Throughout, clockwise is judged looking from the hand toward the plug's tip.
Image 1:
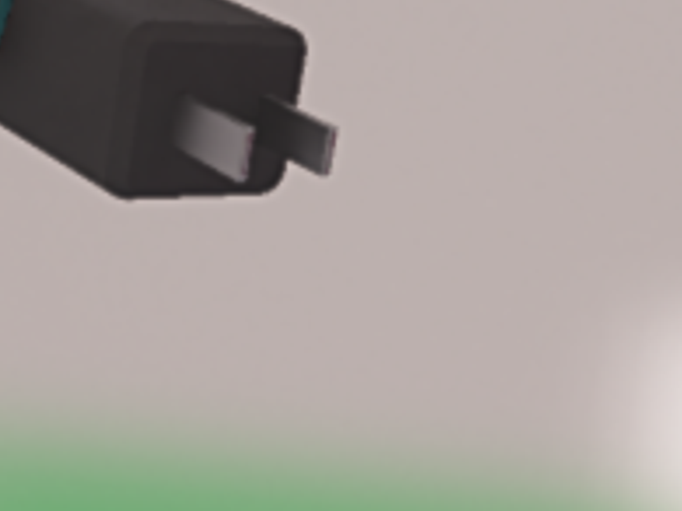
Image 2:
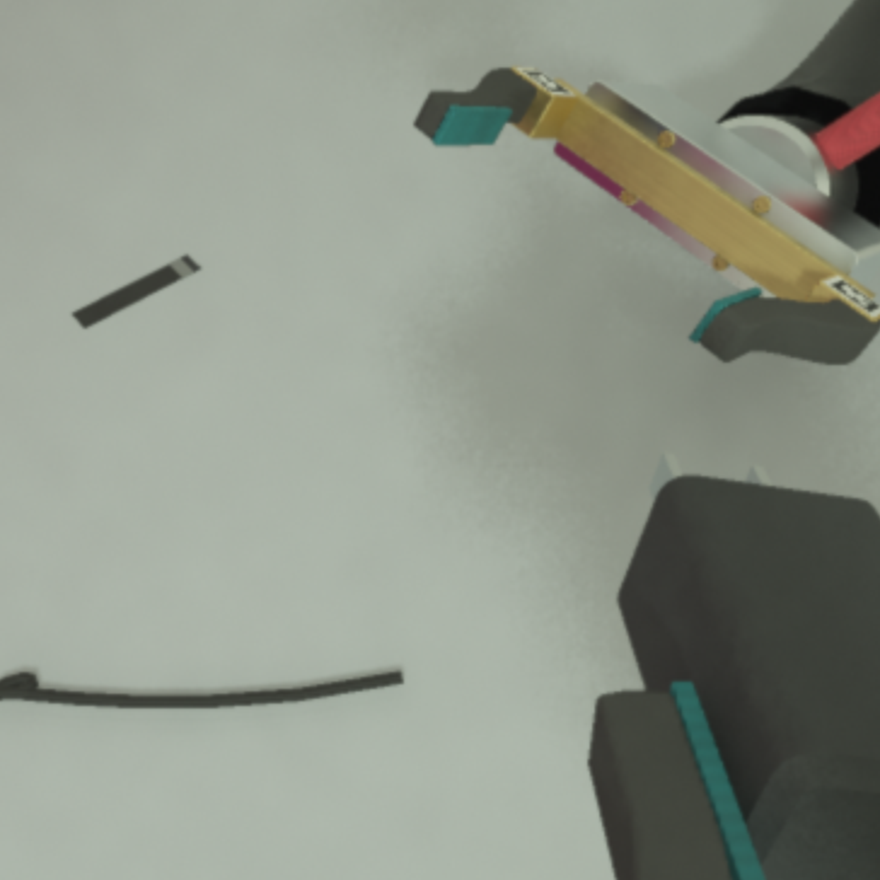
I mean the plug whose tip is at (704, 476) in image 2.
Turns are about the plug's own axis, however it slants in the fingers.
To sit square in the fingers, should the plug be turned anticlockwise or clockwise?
anticlockwise

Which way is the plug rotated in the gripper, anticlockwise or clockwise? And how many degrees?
10 degrees clockwise

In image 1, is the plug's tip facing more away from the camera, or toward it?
toward
